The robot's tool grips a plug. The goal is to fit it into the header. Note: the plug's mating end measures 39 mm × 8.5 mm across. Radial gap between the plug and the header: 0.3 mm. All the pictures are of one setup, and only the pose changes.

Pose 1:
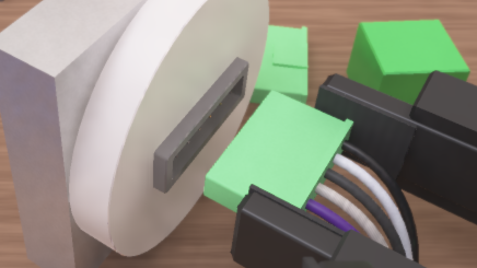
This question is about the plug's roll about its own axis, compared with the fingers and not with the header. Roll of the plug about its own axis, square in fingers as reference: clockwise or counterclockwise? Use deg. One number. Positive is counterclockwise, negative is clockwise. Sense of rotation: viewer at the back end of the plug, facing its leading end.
0.0
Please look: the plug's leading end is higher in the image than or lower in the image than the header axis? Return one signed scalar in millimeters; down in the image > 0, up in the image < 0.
0
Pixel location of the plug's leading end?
(239, 139)
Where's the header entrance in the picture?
(209, 125)
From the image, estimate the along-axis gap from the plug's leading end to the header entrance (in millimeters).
10

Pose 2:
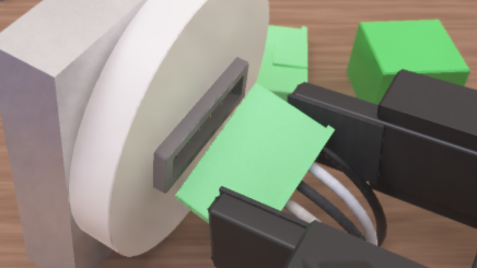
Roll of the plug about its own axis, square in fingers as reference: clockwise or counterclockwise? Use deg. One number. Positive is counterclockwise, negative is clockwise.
26.3
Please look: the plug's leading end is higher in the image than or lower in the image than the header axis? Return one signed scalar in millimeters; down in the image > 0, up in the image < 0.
3
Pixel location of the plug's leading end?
(216, 140)
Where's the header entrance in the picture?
(209, 125)
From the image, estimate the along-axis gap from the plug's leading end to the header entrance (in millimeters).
5

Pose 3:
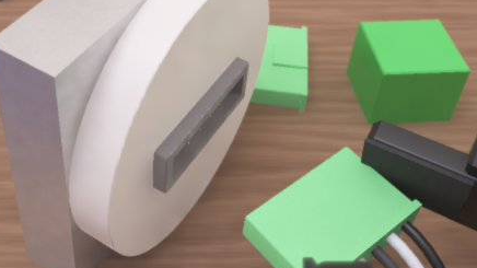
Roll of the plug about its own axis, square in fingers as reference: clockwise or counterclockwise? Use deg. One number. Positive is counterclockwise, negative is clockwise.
-14.3
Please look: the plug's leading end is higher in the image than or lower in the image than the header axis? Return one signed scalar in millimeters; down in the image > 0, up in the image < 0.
5
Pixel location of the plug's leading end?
(295, 188)
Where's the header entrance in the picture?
(209, 125)
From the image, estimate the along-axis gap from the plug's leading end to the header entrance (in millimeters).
29

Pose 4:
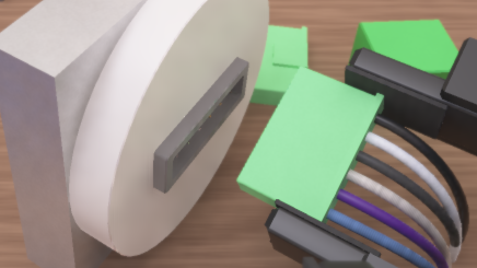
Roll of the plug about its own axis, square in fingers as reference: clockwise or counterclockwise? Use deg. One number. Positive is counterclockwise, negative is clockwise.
0.0
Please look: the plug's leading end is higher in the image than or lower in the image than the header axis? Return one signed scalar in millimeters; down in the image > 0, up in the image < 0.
-7
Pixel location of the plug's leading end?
(270, 126)
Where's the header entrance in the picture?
(209, 125)
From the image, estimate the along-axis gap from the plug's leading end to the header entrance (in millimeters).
15

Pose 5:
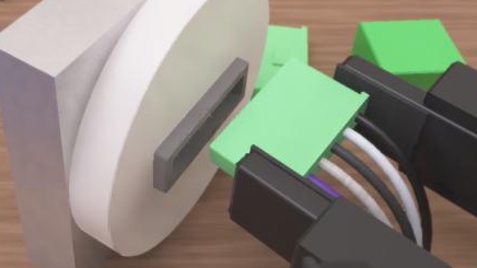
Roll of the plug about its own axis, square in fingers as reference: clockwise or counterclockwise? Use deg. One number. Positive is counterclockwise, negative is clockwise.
11.8
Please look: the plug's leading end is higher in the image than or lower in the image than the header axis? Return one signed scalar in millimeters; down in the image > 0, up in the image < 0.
-10
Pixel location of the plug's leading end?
(252, 107)
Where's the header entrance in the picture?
(209, 125)
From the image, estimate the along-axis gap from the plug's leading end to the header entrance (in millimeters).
8

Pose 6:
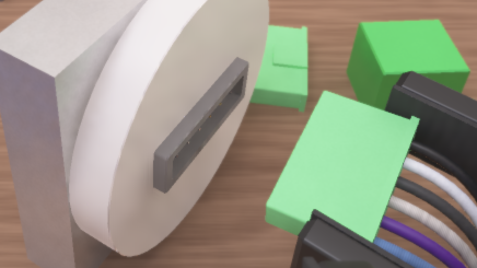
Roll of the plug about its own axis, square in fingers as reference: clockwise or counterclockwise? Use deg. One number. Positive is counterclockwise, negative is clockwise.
0.2
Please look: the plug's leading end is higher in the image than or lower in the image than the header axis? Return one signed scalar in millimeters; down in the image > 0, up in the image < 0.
-3
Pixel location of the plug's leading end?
(296, 152)
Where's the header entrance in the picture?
(209, 125)
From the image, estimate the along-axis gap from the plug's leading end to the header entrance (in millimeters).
27

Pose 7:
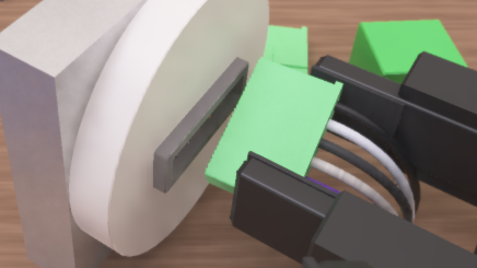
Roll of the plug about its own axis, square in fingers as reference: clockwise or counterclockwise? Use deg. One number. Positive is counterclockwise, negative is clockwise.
23.8
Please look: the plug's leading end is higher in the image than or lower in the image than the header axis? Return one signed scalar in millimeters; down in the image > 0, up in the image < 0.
-5
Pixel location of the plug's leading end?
(233, 118)
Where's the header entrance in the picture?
(209, 125)
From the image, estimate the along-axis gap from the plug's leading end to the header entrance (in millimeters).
4

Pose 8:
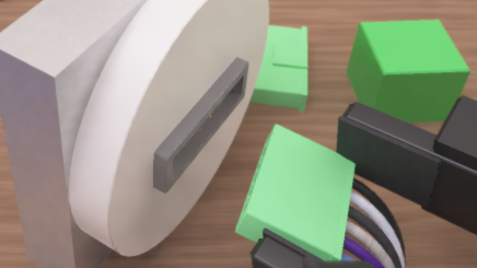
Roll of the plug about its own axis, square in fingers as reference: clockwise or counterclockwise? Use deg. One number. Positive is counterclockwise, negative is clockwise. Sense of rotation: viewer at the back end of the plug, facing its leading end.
-23.4
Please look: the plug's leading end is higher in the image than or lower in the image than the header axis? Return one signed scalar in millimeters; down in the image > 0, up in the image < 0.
6
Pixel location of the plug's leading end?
(256, 173)
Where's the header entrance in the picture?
(209, 125)
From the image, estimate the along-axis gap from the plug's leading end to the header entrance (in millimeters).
18
